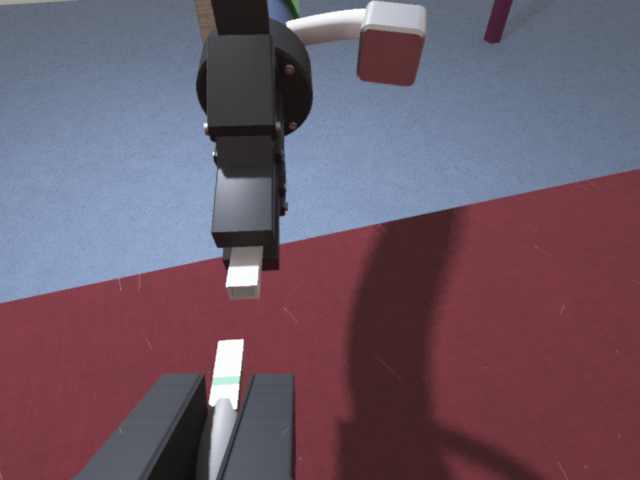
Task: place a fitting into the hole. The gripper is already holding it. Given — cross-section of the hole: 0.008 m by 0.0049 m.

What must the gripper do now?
Move the fitting 1 mm right and 6 mm farther from the camera. Then slide it straight in.
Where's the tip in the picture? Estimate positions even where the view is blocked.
[232, 343]
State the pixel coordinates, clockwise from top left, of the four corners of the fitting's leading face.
[219, 340], [243, 339], [245, 346], [221, 348]
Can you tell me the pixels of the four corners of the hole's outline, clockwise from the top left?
[230, 288], [253, 287], [255, 296], [232, 297]
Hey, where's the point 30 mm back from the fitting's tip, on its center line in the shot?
[218, 454]
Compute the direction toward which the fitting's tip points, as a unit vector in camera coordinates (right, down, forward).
[-0.06, -0.69, 0.73]
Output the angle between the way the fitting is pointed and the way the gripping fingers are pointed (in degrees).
30°
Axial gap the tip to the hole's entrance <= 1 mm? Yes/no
no
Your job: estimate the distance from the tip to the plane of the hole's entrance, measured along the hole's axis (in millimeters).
24 mm
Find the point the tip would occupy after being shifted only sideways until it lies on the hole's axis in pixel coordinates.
[235, 354]
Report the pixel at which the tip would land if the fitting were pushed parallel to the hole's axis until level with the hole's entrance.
[240, 281]
